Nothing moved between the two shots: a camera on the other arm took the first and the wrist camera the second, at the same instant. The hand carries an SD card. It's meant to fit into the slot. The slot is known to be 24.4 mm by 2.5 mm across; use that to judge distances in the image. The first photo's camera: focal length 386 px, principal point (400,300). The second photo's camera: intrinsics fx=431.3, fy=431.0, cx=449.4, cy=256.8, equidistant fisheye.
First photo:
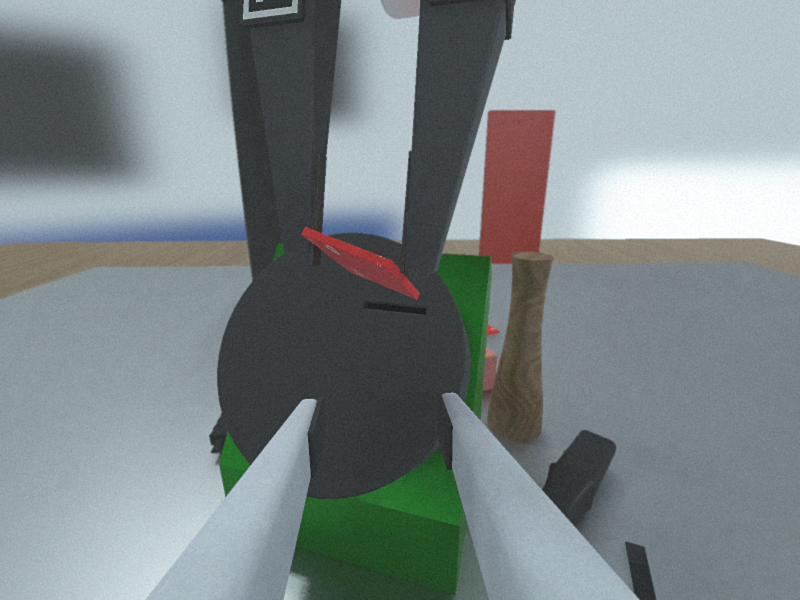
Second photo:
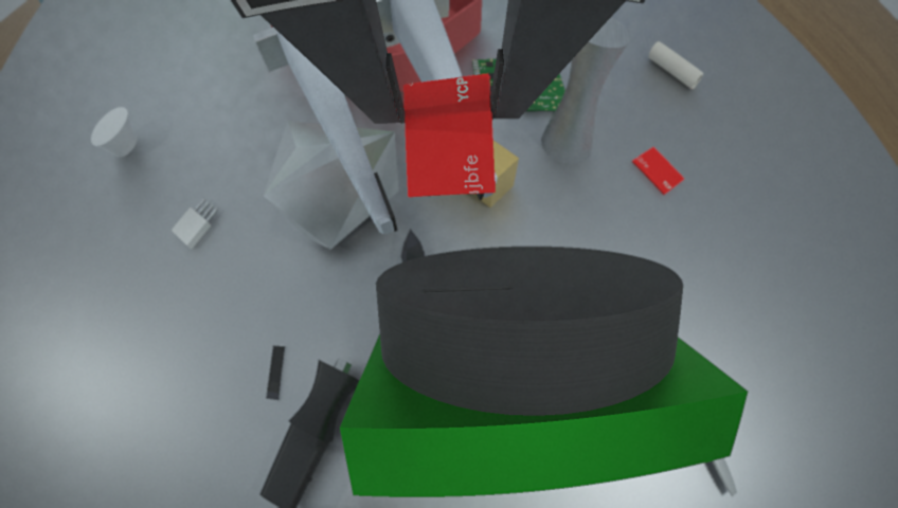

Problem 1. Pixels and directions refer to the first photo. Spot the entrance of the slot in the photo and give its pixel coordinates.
(394,307)

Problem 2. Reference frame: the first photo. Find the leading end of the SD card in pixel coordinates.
(383,282)

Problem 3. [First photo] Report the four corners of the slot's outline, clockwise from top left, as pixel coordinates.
(364,301), (426,307), (425,314), (363,307)

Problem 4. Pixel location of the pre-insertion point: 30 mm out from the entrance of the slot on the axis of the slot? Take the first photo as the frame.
(368,281)

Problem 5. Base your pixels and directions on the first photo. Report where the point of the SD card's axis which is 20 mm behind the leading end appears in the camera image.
(362,262)

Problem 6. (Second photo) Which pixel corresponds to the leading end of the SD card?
(450,194)

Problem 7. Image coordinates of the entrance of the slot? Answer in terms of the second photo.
(467,289)

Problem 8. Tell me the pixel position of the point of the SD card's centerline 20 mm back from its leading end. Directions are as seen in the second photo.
(447,121)

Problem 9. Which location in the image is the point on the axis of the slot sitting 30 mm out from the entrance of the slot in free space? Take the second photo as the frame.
(463,181)

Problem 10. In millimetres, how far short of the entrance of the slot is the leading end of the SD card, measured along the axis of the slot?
26 mm

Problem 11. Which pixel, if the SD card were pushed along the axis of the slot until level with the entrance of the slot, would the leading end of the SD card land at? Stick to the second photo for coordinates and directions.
(454,290)

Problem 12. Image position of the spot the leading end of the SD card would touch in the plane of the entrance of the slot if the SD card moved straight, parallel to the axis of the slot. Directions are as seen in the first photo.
(403,305)

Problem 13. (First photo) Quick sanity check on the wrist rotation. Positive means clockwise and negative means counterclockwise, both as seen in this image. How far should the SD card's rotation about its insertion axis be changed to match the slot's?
-17°

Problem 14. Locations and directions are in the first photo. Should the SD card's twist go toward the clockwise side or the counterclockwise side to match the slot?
counterclockwise

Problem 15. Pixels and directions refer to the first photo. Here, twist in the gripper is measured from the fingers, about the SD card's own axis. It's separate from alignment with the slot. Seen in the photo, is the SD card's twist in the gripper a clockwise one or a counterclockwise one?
It's a clockwise twist.

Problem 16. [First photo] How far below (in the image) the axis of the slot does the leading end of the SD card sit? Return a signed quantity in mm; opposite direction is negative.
-1

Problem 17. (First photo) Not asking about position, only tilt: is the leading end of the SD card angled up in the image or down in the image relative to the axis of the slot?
Up

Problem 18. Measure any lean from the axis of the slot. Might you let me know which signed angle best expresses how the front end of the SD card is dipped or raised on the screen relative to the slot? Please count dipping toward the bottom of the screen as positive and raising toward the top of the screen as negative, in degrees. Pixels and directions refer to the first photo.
-4°

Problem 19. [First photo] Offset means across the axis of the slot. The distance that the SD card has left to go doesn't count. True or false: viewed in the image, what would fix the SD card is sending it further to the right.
False

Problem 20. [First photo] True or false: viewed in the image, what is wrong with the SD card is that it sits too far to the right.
True
